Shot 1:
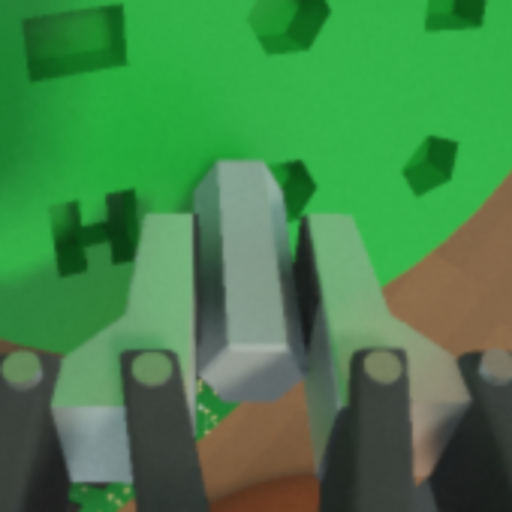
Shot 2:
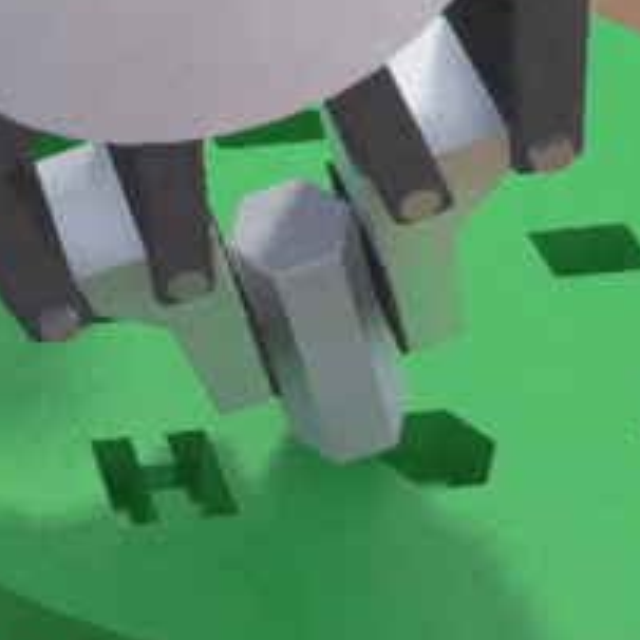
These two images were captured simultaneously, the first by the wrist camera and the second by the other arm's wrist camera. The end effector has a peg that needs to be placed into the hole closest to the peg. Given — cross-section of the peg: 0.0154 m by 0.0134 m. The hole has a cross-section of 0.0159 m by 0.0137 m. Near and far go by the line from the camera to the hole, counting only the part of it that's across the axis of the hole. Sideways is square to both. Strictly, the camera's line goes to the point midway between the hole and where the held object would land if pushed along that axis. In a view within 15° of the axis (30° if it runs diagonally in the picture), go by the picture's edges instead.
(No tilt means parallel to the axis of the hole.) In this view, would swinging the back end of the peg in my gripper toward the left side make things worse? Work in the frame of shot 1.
Yes

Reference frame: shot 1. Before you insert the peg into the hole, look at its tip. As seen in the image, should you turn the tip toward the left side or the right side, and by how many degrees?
The left side, 21 degrees

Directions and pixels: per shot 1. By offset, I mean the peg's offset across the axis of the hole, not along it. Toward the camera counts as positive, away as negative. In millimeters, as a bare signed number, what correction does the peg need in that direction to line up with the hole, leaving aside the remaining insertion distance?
-9.5
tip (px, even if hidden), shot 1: [238, 189]
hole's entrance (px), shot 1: [280, 194]
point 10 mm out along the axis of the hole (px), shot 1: [305, 222]
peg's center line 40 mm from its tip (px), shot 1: [253, 376]
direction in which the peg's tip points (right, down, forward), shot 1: [0.00, -0.75, 0.66]
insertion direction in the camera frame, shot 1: [-0.33, -0.60, 0.72]
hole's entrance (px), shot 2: [435, 449]
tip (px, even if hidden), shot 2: [349, 416]
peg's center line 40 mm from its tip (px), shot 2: [288, 225]
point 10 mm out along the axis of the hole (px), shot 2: [445, 390]
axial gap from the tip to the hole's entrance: 0.0025 m
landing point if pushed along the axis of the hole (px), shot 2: [347, 431]
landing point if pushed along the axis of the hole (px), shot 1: [232, 182]
